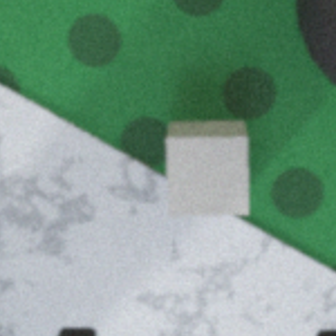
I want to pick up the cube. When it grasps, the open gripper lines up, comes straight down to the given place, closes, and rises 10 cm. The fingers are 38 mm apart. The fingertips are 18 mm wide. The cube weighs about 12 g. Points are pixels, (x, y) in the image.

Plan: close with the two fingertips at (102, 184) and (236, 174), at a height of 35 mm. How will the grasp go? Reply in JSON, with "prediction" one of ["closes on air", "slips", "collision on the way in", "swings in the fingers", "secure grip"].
{"prediction": "closes on air"}
